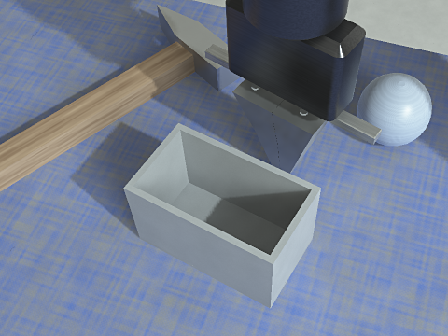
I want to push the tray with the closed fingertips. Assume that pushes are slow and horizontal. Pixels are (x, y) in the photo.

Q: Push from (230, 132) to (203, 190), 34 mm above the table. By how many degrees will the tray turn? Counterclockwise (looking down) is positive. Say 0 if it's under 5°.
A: 12
